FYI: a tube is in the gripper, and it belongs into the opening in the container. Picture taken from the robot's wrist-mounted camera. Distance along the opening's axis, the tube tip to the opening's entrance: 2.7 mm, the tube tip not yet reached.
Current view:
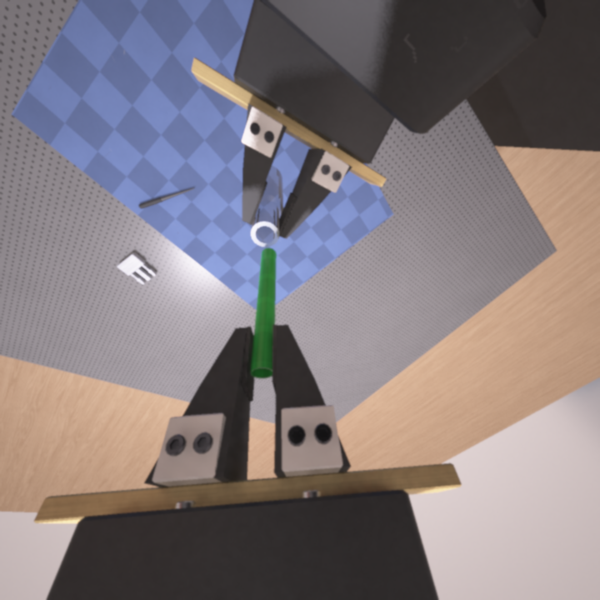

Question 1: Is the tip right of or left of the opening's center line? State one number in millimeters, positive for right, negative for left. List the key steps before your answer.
Tip at (269, 254), opening at (265, 234)
Gap along the axis ≈ 2.7 mm
Pushed straight in, it lands at (269, 251)
Its miss has a component of 4.9 px right
Scale that way ≈ 1.49 px/mm
Offset = 4.9 / 1.49 = 3.3 mm
So: 3.3

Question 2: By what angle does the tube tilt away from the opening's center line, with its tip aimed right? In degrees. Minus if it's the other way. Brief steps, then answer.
Tip at (269, 254)
50 mm back along its center line: (266, 307)
If it were straight, that would be at (266, 307)
The difference has a component of 0.6 px left
At about 1.84 px/mm, that's 0.6 / 1.84 = 0.3 mm
Its rear end leans asin(0.3 / 50) = 0° that way
So: 0

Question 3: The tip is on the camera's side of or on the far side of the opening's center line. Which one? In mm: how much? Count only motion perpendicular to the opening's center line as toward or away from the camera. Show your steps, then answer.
Tip at (269, 254), opening at (265, 234)
Gap along the axis ≈ 2.7 mm
Pushed straight in, it lands at (269, 251)
Its miss has a component of 16.5 px away from the camera
Scale that way ≈ 1.27 px/mm
Offset = 16.5 / 1.27 = 13.0 mm
So: Far side, 13.0 mm
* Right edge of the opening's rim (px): (275, 235)
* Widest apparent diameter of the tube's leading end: 15 px
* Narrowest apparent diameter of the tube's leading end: 12 px
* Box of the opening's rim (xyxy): [255, 225, 275, 243]
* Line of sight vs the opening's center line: 31°
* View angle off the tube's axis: 35°
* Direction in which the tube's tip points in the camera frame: [-0.06, -0.72, 0.69]
